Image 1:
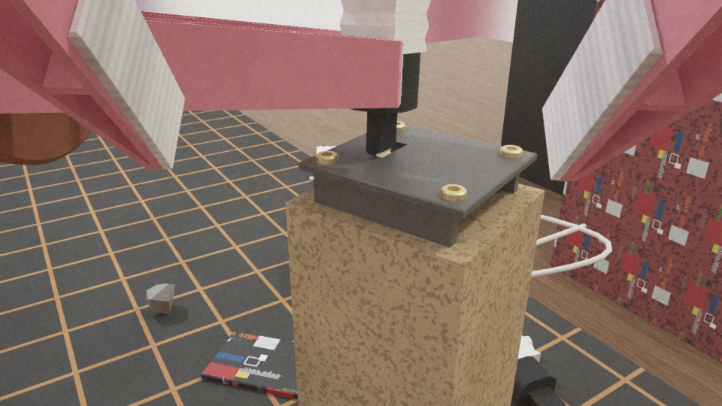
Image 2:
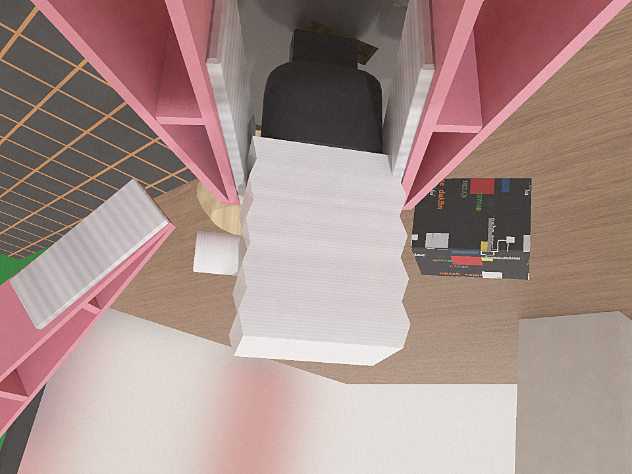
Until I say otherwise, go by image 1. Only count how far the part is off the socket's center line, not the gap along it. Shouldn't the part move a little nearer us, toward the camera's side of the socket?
No

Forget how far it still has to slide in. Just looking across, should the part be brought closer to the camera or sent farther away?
farther away

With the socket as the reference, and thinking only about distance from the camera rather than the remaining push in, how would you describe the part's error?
Closer to the camera than the target

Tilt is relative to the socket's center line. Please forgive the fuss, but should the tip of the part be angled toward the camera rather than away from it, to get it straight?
No

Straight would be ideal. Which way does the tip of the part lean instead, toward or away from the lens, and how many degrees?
Toward the lens, 7°

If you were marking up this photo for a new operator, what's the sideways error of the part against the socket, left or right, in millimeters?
Left, 2 mm
